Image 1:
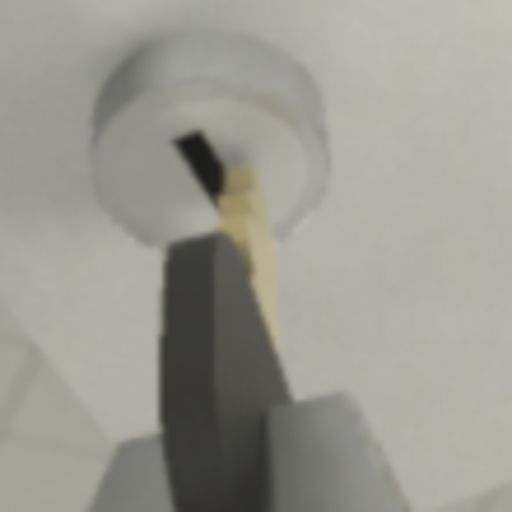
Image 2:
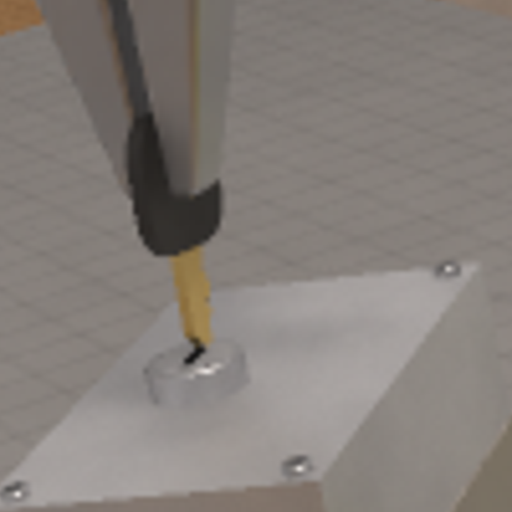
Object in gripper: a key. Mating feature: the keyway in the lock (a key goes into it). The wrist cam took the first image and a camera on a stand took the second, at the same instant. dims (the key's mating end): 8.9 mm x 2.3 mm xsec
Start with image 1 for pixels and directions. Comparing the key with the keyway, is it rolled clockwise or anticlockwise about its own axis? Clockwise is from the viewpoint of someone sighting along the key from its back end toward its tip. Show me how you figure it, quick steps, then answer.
Across its tip, its midline runs from (229, 185) to (258, 178)
Matched to the keyway, that would run from (230, 186) to (258, 176)
So it's rolled about 10° clockwise
So: Clockwise

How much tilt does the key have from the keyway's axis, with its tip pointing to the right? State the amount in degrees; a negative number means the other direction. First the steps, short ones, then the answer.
Tip at (244, 181)
30 mm back along its center line: (247, 459)
If it were straight, that would be at (267, 493)
The difference has a component of 17.4 px to the left
At about 16.01 px/mm, that's 17.4 / 16.01 = 1.1 mm
Its back end leans asin(1.1 / 30) = 2° that way, so its tip points to the right
So: 2
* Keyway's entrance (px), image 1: (211, 174)
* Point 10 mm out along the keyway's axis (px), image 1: (216, 264)
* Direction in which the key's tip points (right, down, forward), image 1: [-0.02, -0.49, 0.87]
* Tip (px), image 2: (204, 345)
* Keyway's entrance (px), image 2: (193, 357)
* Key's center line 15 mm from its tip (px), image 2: (190, 265)
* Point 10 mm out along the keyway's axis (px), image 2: (181, 306)
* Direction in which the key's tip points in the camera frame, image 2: [0.15, 0.97, 0.18]
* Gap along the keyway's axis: 2.2 mm
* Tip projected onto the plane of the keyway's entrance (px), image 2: (206, 356)
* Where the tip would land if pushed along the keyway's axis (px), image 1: (242, 162)

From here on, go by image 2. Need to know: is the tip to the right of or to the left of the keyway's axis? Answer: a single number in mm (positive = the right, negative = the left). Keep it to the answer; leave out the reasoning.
2.4

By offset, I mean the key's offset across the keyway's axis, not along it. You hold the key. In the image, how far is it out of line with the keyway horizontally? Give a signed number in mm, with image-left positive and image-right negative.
-2.4 mm
